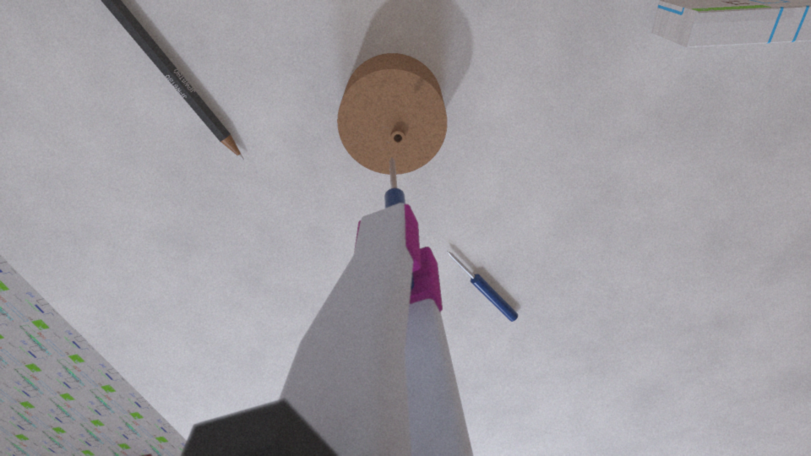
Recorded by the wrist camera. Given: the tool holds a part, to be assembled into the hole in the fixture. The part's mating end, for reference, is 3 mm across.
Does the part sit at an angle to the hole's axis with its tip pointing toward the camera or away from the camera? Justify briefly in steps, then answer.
Tip at [391, 157]
30 mm back along its center line: [394, 190]
If it were straight, that would be at [390, 187]
The difference has a component of 3.5 px away from the camera
At about 2.0 px/mm, that's 3.5 / 2.0 = 1.8 mm
Its rear end leans asin(1.8 / 30) = 3° that way, so its tip points toward the camera
=> Toward
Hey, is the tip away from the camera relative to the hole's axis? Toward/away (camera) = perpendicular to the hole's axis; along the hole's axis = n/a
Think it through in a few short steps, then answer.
Tip at [391, 157], hole at [397, 138]
Gap along the axis ≈ 20.9 mm
Pushed straight in, it lands at [392, 140]
Its miss has a component of 2.3 px away from the camera
Scale that way ≈ 1.77 px/mm
Offset = 2.3 / 1.77 = 1.3 mm
=> Yes
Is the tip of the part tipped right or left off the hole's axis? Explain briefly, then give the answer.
Tip at [391, 157]
30 mm back along its center line: [394, 190]
If it were straight, that would be at [390, 187]
The difference has a component of 3.5 px right
At about 2.29 px/mm, that's 3.5 / 2.29 = 1.5 mm
Its rear end leans asin(1.5 / 30) = 3° that way, so its tip points left
=> Left
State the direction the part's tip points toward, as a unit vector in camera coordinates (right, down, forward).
[-0.07, -0.61, 0.79]
